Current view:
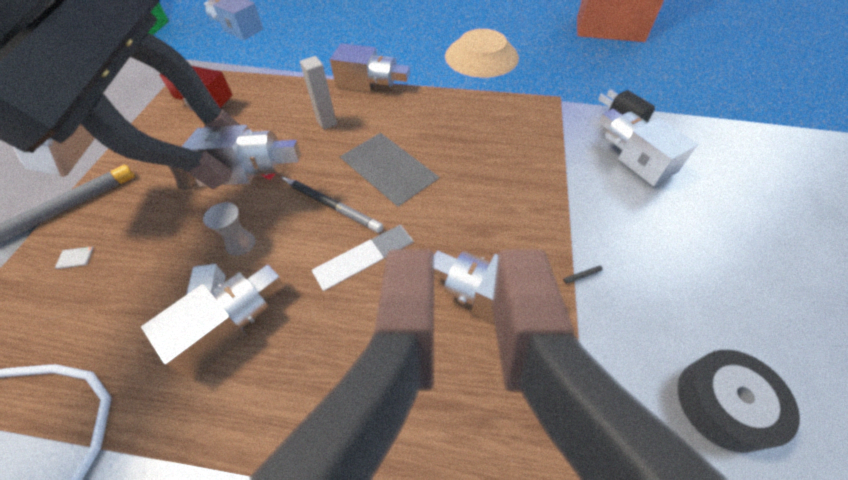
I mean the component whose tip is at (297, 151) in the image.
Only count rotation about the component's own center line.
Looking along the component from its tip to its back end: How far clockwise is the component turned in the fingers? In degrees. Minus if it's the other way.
10

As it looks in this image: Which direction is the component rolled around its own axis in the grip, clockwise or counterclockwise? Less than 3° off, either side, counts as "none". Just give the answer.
Clockwise

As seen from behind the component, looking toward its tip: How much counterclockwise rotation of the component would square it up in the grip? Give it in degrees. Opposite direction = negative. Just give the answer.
-10

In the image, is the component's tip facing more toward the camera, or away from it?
Toward
